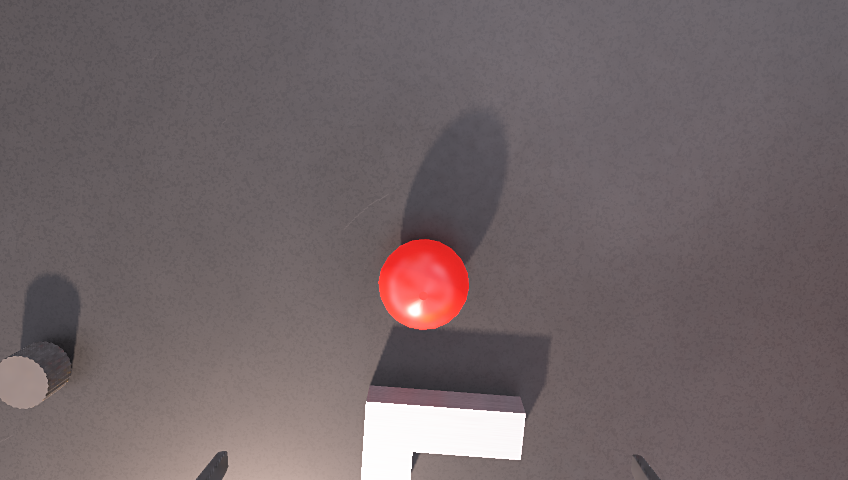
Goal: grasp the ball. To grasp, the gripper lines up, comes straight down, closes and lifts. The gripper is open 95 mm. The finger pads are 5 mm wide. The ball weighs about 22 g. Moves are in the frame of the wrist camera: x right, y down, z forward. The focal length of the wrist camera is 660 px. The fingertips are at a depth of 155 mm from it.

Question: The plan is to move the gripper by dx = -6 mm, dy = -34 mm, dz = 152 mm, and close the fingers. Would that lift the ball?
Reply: Yes

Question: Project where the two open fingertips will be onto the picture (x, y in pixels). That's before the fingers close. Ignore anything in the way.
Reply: [312, 278] and [516, 280]

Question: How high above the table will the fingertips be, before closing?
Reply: 18 mm
